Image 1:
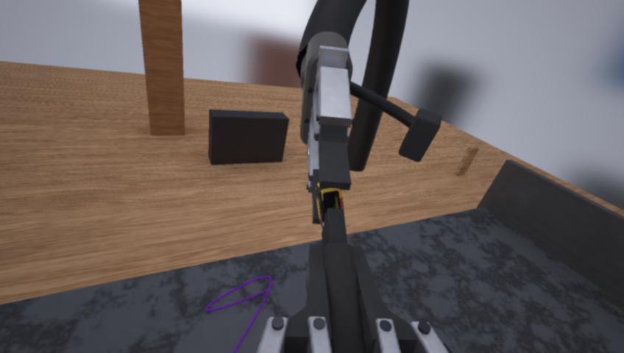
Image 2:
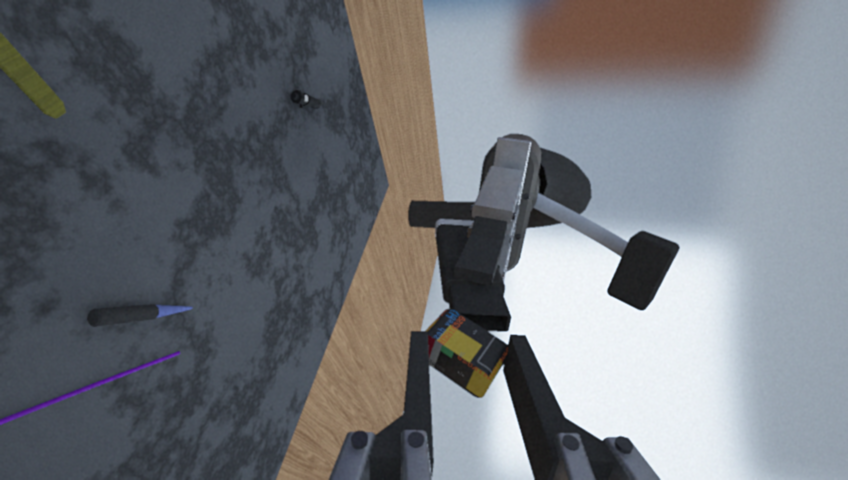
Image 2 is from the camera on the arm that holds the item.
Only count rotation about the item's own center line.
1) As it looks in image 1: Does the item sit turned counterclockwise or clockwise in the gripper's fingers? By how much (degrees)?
9.9° counterclockwise
